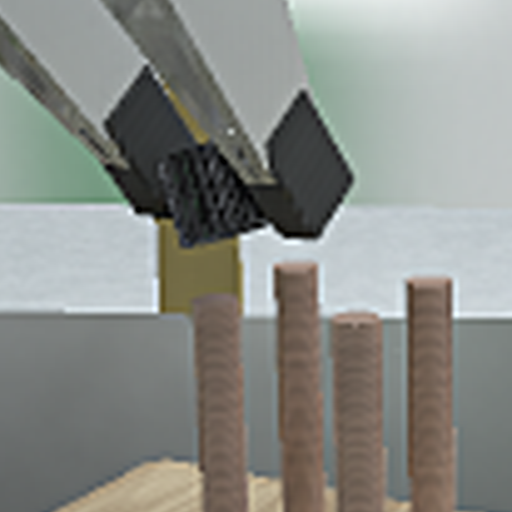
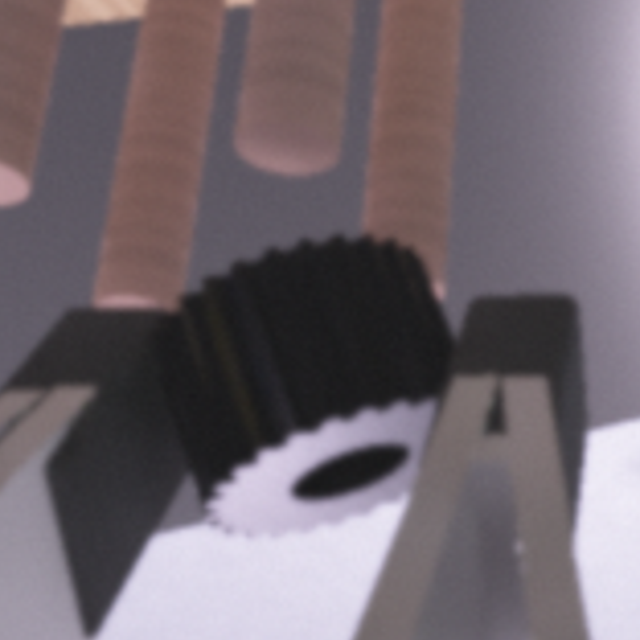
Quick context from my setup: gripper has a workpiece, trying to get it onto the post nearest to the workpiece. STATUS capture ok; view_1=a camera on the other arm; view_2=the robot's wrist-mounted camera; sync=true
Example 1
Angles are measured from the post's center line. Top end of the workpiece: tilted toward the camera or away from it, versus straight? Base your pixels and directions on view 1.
Away
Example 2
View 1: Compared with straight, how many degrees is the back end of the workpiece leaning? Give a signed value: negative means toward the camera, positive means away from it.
+17°
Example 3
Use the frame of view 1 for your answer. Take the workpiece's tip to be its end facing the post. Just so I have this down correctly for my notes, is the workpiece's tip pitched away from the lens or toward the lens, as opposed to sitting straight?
Toward
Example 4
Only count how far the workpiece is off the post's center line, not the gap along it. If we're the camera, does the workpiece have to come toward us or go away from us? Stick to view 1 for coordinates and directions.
toward us
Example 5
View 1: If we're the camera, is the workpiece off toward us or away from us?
away from us
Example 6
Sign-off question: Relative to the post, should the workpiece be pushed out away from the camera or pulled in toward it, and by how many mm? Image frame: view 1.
In toward the camera, 5.4 mm
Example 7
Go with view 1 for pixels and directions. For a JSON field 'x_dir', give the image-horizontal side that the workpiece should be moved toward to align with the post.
left
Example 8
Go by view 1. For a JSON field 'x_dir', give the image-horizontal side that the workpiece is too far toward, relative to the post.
right
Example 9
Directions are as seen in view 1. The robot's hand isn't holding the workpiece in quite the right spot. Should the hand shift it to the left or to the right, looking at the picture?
It should shift it to the left.
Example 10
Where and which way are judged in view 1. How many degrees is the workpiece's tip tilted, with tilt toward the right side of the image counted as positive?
15°
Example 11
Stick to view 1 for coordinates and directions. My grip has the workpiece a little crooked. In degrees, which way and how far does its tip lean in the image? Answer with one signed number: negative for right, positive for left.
-15°
